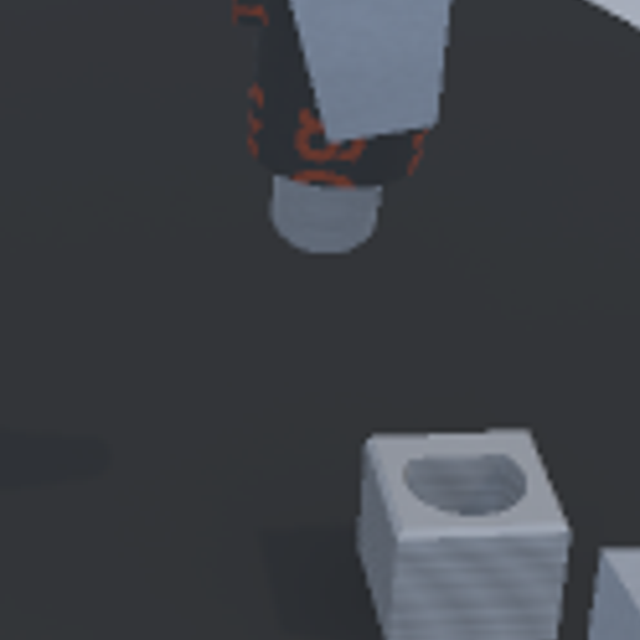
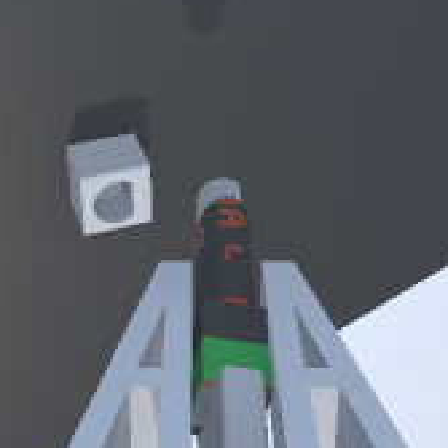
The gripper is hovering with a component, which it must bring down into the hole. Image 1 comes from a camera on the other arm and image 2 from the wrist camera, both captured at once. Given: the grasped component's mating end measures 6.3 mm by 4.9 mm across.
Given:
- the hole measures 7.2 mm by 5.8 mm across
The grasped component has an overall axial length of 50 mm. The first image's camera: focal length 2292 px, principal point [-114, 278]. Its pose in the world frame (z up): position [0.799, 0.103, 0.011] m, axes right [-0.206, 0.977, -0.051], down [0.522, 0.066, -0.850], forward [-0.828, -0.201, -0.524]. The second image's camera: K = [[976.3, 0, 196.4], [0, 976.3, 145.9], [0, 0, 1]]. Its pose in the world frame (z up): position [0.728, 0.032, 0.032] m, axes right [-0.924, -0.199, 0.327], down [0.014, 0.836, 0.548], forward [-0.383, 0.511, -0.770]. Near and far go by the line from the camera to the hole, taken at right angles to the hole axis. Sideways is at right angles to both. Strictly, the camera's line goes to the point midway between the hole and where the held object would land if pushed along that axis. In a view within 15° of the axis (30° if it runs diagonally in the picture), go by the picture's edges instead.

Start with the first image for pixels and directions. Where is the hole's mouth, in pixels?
[465, 478]

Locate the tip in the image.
[322, 216]

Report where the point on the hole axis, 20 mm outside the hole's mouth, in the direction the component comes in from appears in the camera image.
[495, 184]

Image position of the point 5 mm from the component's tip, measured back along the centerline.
[331, 160]

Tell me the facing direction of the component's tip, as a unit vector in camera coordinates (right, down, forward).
[0.05, 0.63, 0.77]

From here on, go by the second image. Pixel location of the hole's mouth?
[117, 202]

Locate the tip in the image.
[222, 197]

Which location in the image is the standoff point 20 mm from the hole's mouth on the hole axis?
[160, 298]

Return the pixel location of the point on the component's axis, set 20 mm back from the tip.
[225, 308]

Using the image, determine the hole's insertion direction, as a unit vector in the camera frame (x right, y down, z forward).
[-0.33, -0.55, 0.77]

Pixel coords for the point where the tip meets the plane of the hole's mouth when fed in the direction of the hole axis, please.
[191, 145]

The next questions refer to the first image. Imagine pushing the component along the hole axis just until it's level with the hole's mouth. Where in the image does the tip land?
[313, 381]

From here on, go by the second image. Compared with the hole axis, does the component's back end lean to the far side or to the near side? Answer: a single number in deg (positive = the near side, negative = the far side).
+7.0

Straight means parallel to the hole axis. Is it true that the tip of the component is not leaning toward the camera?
Yes

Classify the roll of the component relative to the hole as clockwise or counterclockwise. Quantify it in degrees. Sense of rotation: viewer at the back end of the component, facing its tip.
11.4 degrees clockwise

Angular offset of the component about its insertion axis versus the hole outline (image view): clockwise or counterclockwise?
clockwise

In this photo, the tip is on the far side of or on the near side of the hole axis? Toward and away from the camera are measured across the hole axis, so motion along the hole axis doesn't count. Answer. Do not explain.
Near side

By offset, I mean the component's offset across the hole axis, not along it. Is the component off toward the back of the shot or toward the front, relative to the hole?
Toward the front

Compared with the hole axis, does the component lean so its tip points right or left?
Right

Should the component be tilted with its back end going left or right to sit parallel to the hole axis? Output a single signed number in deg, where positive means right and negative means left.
+17.8

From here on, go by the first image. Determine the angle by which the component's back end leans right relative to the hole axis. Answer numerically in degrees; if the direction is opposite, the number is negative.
+4.1
